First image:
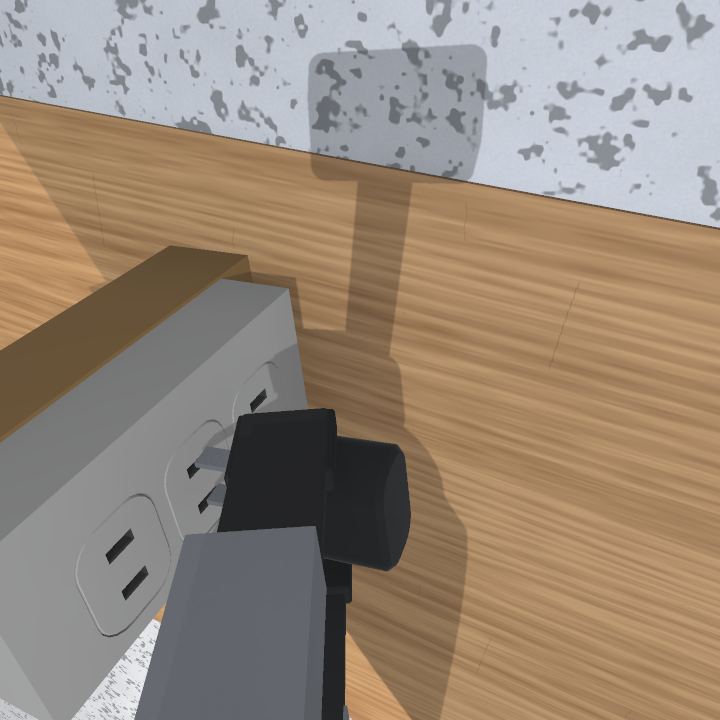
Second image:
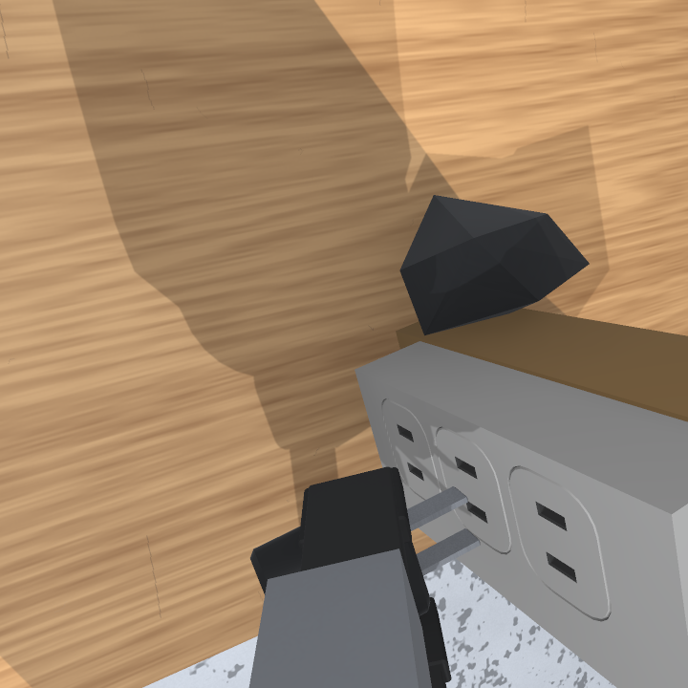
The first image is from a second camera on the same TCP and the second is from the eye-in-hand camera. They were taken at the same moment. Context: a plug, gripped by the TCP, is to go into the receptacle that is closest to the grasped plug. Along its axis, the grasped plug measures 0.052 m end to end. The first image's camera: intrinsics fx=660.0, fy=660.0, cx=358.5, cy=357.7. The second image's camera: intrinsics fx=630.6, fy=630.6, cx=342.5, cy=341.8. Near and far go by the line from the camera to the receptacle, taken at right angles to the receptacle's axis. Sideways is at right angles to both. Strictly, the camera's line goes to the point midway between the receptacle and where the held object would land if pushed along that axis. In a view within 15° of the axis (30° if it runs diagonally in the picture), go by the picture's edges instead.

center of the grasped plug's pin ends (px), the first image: (206, 475)
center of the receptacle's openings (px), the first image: (203, 482)
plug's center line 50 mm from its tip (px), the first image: (391, 508)
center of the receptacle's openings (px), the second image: (471, 489)
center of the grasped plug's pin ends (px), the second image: (467, 514)
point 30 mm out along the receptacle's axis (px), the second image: (367, 546)
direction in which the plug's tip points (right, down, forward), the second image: [0.89, -0.37, 0.25]
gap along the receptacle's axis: 3.4 mm
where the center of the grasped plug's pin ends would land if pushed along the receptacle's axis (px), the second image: (478, 508)
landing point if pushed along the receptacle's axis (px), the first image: (195, 472)

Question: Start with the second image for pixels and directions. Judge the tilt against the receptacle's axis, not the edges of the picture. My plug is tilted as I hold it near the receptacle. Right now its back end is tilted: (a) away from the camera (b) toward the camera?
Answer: a

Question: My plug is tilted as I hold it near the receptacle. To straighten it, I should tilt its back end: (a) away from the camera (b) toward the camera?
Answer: b

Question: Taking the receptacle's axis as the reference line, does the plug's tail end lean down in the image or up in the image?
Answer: up

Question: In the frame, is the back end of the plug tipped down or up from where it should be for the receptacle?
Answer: up

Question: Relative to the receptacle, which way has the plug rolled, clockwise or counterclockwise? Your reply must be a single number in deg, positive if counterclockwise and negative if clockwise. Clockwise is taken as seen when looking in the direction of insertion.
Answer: 0
